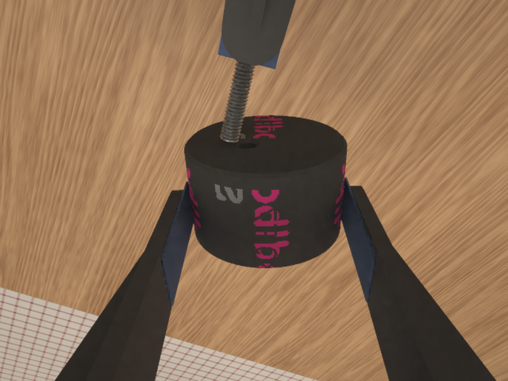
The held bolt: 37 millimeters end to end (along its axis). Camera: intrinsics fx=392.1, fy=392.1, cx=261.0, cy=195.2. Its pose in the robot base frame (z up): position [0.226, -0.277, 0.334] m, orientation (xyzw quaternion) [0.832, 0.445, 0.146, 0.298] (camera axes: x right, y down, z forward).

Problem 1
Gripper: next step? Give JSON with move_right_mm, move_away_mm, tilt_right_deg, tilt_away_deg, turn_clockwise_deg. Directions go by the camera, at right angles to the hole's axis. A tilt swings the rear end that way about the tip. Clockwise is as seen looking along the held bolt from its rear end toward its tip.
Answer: {"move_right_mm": 5.5, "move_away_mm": -1.0, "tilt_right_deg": -16, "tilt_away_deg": -3, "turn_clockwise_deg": 0}
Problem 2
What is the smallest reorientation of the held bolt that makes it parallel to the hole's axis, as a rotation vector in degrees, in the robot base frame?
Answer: [0, 5, 15]
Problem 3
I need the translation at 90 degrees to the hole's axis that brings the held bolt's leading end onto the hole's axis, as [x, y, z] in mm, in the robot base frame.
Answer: [2.9, 4.7, 0.4]
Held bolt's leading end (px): x=229, y=139
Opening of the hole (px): x=247, y=143
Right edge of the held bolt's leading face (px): x=238, y=141
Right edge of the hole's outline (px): x=257, y=142
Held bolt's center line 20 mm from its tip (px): x=243, y=74
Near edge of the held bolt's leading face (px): x=229, y=142
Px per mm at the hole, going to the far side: 1.2
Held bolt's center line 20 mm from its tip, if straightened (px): x=224, y=72
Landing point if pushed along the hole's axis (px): x=229, y=143
